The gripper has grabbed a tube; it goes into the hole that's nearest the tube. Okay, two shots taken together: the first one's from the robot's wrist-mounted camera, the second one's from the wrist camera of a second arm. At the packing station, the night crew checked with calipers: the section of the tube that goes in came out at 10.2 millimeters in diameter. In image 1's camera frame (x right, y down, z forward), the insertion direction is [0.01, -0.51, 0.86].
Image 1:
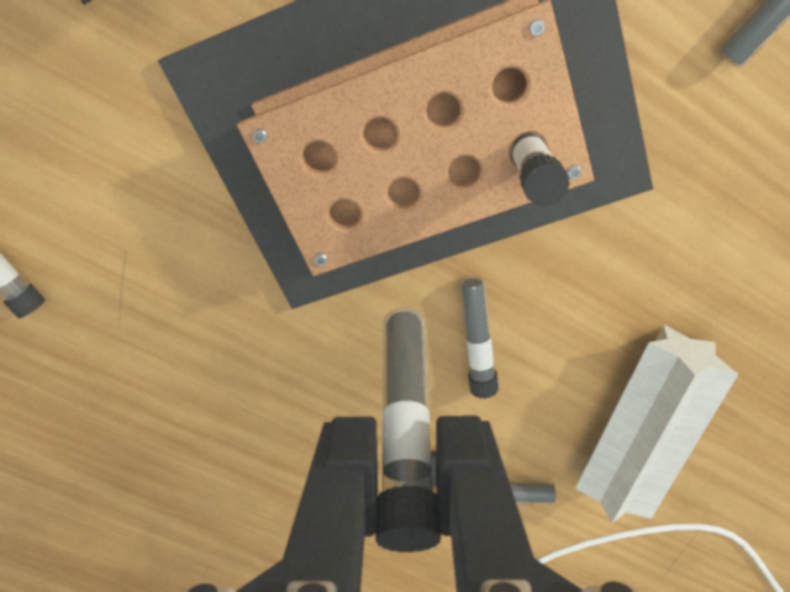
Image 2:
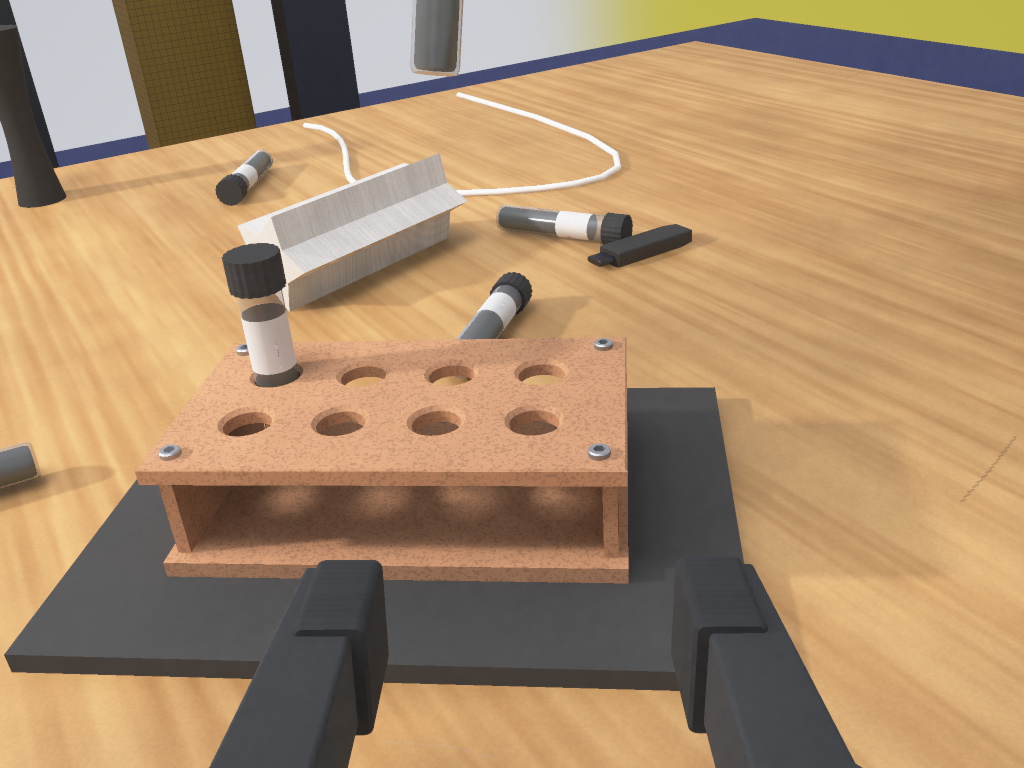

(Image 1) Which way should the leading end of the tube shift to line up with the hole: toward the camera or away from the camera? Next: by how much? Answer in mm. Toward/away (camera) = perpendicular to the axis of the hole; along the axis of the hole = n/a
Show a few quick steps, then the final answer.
Image 1: tip at (403, 319), hole at (403, 194)
Image 2: tip at (434, 73), hole at (451, 372)
Let g be the gap along the axis, d the offset away from image 1's camera, and s the offset to the right in image 1
s ≈ -0.2 mm
In image 1 it looks 30.5 mm out along the axis: 0.37 g + 0.93 d = 30.5
In image 2 it looks 61.2 mm out along the axis: 0.88 g + 0.4 d + 0.25 s = 61.2
Solving: g = 66.8 mm, d = 6.2 mm
=> 6.2 mm toward
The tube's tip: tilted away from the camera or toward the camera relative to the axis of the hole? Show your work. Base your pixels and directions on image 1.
If it were straight, the tube would be seen about 32° from end-on
It's seen about 51° from end-on
Its rear end leans 51 - 32 = 19° away from the camera, so its tip points toward the camera
=> Toward
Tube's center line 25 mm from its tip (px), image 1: (405, 405)
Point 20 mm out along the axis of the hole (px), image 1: (403, 219)
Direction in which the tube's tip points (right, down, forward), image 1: [-0.01, -0.75, 0.66]
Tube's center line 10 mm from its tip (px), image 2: (437, 22)
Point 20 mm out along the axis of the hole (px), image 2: (442, 294)
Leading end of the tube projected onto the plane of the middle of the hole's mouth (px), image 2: (464, 360)
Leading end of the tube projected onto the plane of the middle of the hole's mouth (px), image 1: (403, 211)
